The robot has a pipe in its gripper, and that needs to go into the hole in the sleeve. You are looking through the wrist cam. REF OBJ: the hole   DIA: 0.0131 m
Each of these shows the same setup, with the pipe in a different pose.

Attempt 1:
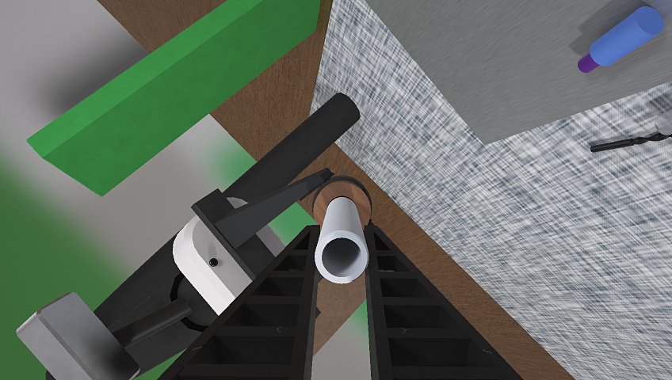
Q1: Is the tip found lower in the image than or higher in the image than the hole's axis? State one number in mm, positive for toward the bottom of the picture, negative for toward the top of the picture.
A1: 0.0

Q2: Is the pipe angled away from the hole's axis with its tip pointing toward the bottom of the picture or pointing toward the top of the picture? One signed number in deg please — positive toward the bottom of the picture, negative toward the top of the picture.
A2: 0.0

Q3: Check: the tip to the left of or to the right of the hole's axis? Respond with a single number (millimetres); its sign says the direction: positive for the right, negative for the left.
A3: 0.0
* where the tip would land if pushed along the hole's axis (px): (342, 211)

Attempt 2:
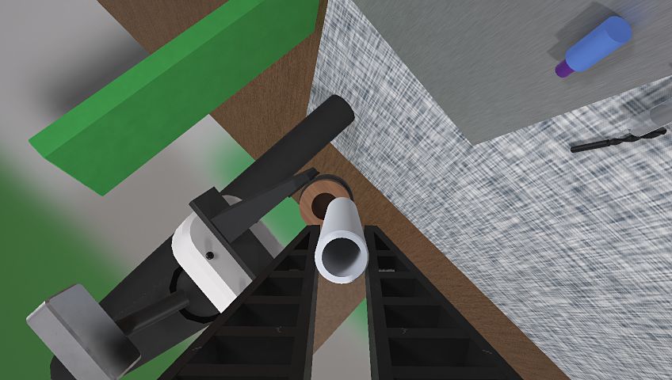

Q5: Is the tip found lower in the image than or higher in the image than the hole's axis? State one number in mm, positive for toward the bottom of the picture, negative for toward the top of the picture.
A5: -0.3

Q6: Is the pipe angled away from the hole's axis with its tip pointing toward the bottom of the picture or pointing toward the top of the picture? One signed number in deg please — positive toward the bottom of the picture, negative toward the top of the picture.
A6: 0.0

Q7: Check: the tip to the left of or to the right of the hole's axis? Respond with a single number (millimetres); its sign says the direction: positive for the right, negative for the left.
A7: 7.9
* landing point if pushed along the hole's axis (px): (342, 206)

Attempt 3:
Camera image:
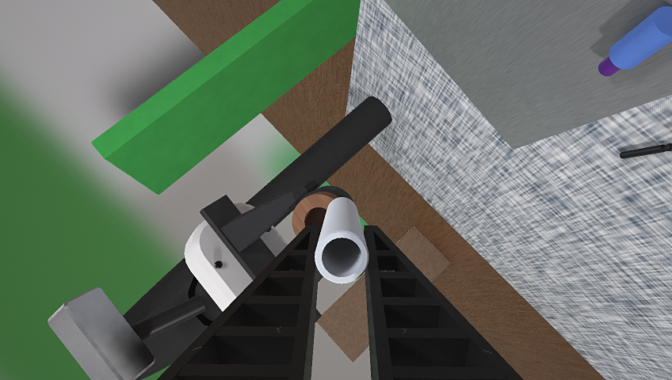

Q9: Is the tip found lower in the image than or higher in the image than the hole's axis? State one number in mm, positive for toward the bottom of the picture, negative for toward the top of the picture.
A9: -5.8

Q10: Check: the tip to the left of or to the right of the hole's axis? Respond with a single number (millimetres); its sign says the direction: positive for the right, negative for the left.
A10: 11.7
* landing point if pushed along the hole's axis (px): (344, 209)

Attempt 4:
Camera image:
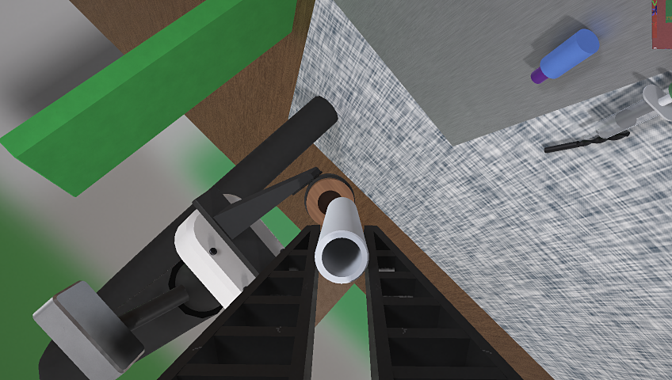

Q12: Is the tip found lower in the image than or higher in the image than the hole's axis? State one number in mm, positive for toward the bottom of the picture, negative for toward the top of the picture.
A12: -0.6

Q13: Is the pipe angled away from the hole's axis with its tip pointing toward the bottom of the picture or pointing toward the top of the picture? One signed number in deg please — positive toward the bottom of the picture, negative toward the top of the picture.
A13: 0.0

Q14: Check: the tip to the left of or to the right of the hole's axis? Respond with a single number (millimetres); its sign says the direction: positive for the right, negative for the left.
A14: 3.7
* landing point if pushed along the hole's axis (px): (337, 201)

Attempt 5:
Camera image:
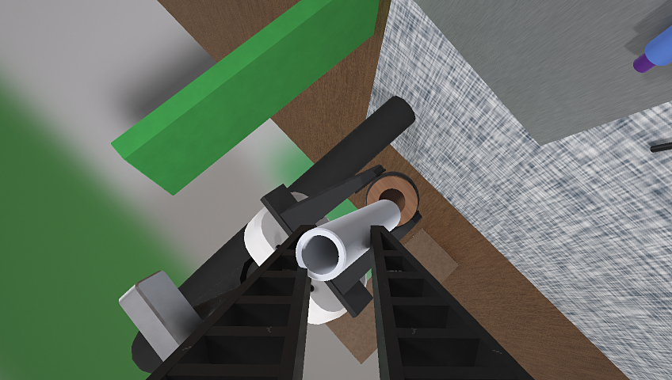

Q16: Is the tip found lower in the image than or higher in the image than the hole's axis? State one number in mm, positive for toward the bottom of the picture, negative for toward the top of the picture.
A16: 2.1

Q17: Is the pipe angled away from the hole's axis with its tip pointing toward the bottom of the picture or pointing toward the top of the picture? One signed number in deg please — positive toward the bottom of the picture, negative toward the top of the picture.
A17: 0.4

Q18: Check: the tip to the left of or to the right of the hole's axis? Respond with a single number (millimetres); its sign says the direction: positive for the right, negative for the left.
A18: -2.2
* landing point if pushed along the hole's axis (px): (387, 206)

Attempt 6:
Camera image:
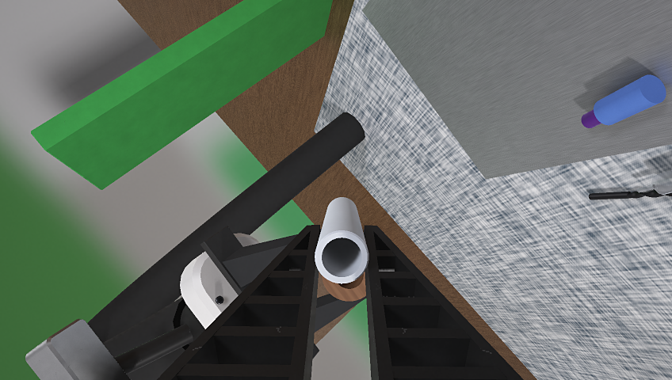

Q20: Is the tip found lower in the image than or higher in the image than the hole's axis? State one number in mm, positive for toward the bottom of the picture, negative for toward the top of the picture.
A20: -29.7

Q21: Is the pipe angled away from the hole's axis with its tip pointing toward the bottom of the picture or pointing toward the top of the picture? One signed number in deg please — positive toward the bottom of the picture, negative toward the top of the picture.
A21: 0.0

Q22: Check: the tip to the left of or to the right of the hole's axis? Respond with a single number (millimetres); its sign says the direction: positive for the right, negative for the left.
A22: -3.2
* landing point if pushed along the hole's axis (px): (342, 209)

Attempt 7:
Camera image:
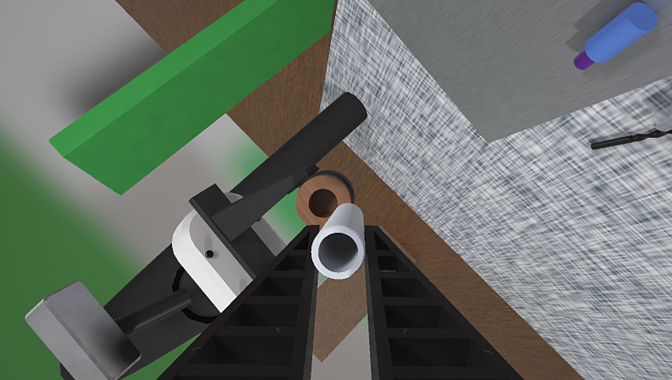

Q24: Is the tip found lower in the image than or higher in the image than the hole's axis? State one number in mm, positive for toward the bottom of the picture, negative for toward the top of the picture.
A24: 4.9

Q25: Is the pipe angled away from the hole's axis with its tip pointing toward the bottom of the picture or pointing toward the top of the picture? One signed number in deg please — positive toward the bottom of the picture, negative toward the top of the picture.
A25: 2.6

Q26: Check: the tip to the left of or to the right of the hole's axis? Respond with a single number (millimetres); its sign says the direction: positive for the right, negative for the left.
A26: 11.5
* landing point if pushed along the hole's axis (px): (348, 214)

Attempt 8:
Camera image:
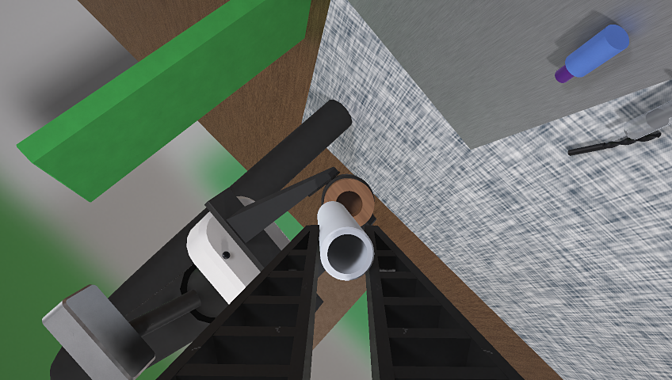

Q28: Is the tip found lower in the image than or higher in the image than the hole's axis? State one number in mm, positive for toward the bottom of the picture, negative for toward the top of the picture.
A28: 2.2

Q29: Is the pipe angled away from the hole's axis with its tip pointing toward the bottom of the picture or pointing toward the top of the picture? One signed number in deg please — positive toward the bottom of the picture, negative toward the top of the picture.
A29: 1.0

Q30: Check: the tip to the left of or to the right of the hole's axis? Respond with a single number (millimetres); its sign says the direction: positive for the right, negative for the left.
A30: -8.2
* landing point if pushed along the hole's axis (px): (332, 208)
